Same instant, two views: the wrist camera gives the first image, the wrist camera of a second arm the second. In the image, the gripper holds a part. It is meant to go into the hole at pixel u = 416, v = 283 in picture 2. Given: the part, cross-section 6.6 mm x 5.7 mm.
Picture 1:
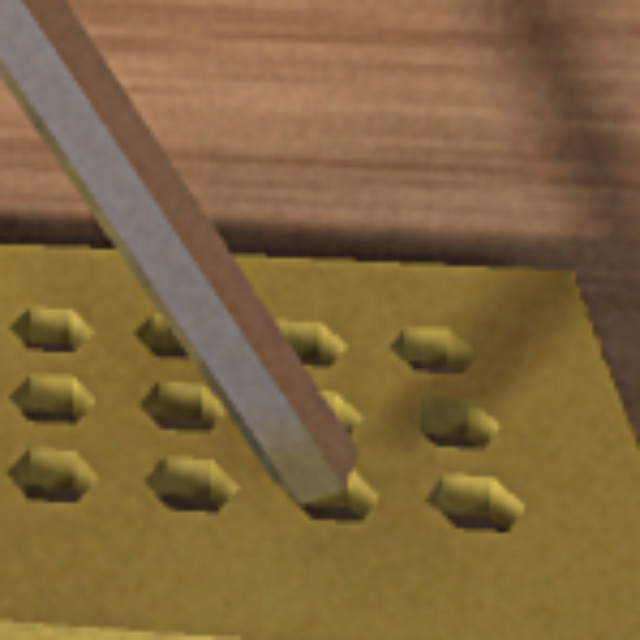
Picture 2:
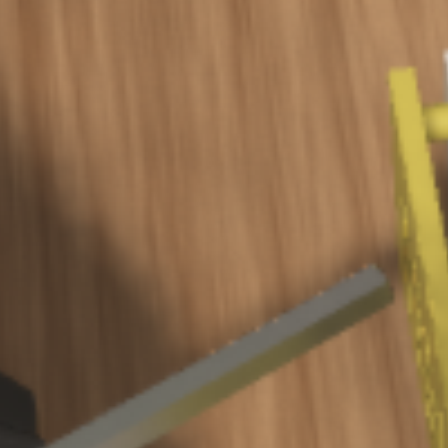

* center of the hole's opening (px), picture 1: (331, 493)
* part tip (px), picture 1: (318, 470)
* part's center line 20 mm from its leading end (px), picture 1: (191, 277)
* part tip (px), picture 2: (381, 283)
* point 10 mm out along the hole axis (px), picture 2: (341, 293)
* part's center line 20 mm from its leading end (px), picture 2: (256, 354)
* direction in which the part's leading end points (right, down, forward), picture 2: [0.77, -0.45, 0.45]
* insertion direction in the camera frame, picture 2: [0.99, -0.14, 0.09]
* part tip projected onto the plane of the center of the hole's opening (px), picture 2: (417, 278)
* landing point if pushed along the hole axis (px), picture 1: (315, 525)
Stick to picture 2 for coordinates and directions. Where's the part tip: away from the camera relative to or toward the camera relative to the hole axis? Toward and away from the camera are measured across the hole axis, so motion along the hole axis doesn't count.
toward
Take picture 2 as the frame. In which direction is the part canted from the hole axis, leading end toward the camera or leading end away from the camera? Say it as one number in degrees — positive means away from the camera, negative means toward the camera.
23.1
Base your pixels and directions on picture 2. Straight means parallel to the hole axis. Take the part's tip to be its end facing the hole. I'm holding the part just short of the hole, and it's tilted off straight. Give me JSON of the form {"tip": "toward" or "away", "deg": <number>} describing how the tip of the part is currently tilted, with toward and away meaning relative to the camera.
{"tip": "away", "deg": 23.1}
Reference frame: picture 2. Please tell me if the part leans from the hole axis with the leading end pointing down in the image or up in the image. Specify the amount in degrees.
19.8° up
